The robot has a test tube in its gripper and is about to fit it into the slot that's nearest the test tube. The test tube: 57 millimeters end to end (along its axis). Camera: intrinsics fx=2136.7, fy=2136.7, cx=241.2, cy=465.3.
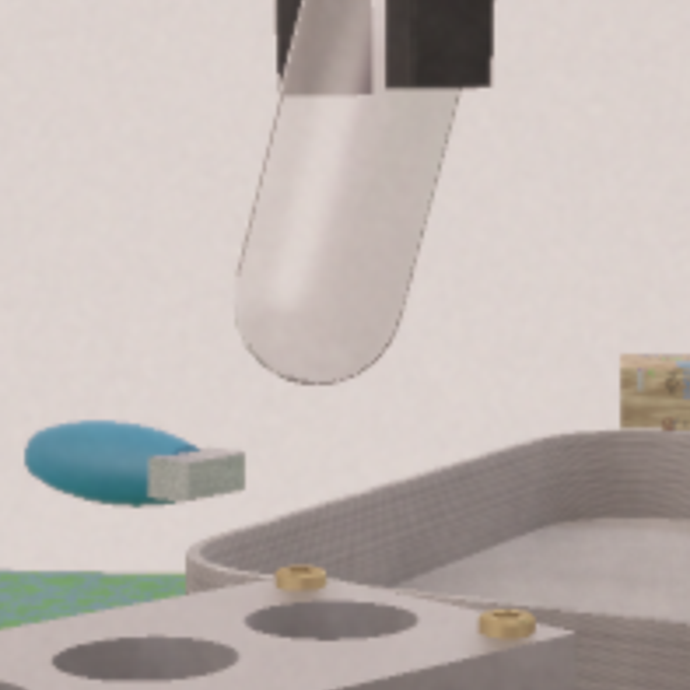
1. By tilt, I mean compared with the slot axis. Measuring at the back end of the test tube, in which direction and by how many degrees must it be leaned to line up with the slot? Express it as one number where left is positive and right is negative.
+15°
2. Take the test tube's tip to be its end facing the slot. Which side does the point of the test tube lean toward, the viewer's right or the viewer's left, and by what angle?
The viewer's left, 15°
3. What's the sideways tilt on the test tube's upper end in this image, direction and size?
Right, 15°
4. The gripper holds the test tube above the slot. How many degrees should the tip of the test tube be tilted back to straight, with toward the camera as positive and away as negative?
+2°
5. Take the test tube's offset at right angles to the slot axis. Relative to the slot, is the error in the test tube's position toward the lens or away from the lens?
Away from the lens
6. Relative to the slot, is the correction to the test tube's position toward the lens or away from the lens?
Toward the lens
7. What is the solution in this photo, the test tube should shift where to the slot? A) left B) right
B
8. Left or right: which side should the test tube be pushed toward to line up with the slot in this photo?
right
